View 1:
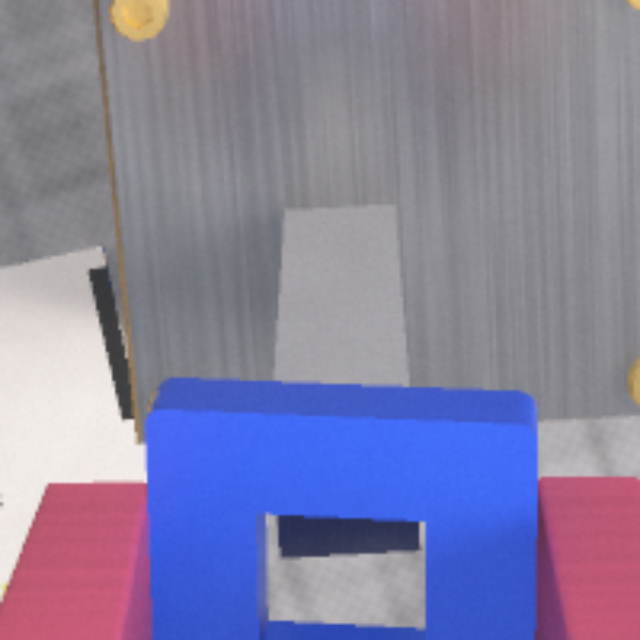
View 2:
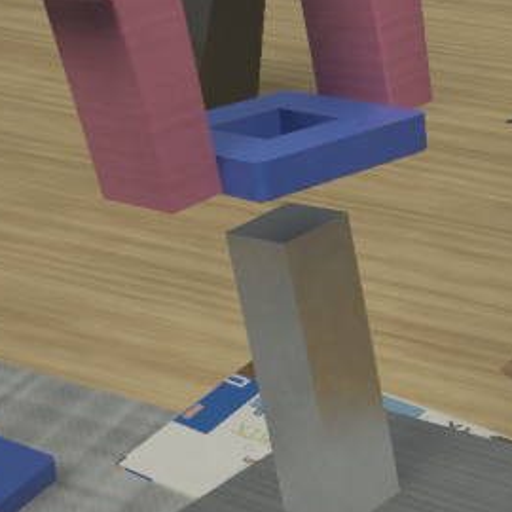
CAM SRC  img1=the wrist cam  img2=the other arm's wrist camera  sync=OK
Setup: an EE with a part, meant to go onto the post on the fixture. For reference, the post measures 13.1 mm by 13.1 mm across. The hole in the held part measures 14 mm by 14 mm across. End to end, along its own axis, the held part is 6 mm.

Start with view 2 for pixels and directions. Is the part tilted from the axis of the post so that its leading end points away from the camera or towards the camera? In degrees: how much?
towards, 2°
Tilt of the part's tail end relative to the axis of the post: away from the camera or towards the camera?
away
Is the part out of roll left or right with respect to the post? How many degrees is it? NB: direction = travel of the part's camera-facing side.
left, 3°
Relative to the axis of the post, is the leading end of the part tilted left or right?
left
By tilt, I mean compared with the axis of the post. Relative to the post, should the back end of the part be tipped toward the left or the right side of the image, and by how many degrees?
Toward the left side, 5 degrees
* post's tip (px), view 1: (346, 492)
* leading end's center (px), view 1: (346, 552)
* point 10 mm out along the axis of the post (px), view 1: (346, 560)
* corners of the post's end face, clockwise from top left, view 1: (270, 433), (413, 425), (420, 550), (280, 558)
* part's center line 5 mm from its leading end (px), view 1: (341, 588)
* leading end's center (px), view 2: (276, 160)
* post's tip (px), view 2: (286, 222)
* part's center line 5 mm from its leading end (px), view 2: (273, 127)
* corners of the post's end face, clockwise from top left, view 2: (225, 232), (287, 202), (347, 211), (284, 243)
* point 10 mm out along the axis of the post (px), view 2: (273, 159)
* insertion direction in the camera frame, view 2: [0.16, 0.94, 0.31]
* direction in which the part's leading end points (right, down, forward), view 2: [0.08, 0.96, 0.26]
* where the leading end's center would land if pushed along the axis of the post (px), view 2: (289, 222)
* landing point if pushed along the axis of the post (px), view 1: (346, 485)
